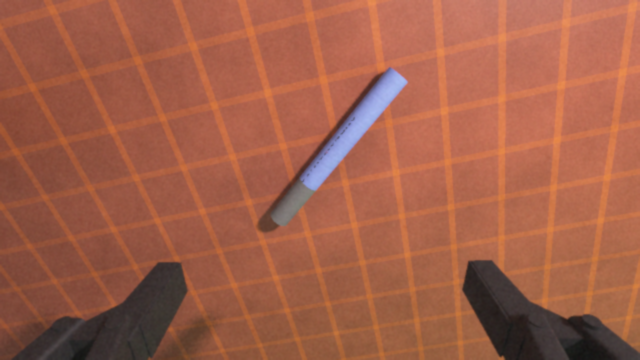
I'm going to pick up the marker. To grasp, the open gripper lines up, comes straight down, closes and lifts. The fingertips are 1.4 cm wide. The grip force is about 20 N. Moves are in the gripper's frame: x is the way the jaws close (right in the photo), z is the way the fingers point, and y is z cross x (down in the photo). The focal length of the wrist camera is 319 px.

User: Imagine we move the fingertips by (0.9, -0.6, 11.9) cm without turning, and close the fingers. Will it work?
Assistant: No.

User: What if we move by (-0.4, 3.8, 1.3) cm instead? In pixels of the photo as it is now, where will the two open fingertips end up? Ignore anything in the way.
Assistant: (202, 323) and (431, 322)

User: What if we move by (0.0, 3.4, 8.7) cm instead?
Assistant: (244, 228) and (403, 227)
